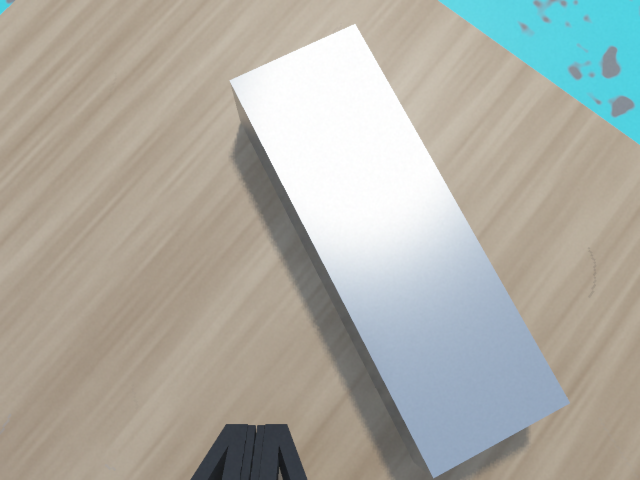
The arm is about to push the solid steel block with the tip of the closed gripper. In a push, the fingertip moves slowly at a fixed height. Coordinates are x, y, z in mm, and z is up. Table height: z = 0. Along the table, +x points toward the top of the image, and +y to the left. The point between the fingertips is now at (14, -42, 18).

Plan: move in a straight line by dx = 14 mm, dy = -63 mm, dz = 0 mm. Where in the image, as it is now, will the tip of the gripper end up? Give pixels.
(566, 360)

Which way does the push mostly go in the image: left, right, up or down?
right

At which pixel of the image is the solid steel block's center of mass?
(384, 244)

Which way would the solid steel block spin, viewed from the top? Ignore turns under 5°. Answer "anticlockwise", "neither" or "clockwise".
anticlockwise

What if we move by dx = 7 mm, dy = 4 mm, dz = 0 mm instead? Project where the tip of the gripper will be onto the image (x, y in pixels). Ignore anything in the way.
(239, 396)

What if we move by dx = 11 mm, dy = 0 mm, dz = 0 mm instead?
(258, 377)
